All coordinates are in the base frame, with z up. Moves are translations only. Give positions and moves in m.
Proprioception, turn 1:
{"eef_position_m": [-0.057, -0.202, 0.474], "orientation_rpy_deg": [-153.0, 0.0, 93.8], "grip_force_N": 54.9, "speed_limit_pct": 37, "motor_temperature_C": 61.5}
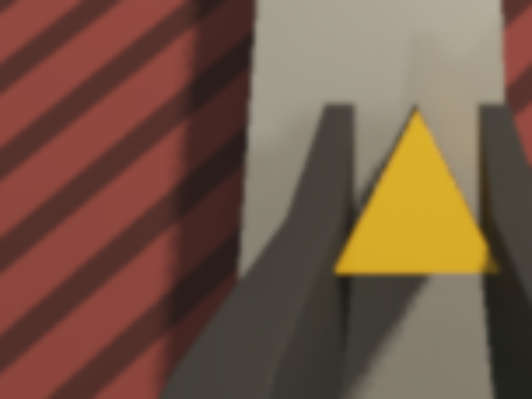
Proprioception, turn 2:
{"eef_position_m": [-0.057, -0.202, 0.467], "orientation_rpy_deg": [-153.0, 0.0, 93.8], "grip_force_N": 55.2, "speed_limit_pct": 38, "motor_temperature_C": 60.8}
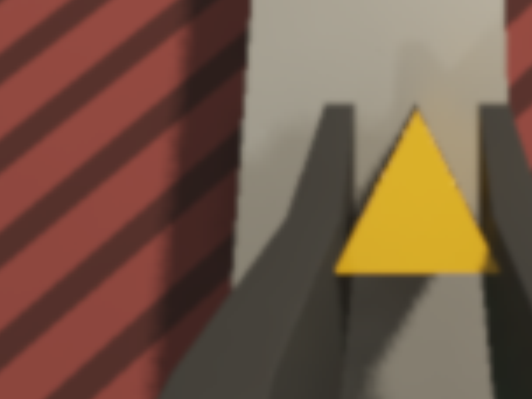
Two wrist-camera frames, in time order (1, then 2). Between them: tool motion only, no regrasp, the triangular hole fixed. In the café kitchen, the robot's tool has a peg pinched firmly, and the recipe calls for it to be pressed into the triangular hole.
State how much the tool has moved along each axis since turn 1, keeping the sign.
[0.000, 0.000, -0.007]

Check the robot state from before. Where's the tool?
[-0.057, -0.202, 0.467]

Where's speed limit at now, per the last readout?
38%

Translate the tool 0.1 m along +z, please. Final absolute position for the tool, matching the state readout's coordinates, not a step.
[-0.057, -0.202, 0.567]
